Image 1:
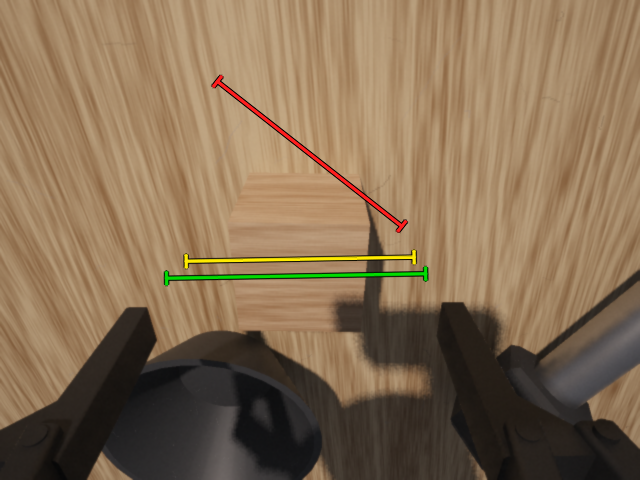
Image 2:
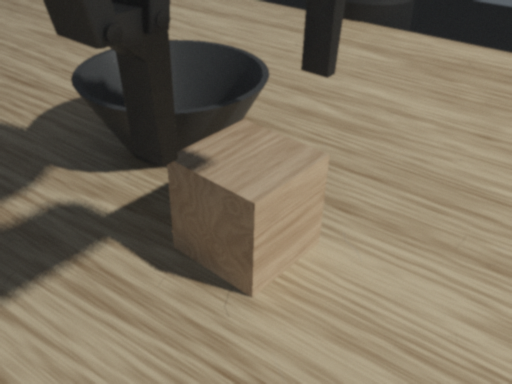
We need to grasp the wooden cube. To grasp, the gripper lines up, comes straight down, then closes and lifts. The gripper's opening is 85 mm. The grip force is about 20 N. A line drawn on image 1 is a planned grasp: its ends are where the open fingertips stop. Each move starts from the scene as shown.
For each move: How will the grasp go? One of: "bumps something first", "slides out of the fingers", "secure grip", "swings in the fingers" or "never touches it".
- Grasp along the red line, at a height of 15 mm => slides out of the fingers
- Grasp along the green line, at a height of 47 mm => never touches it
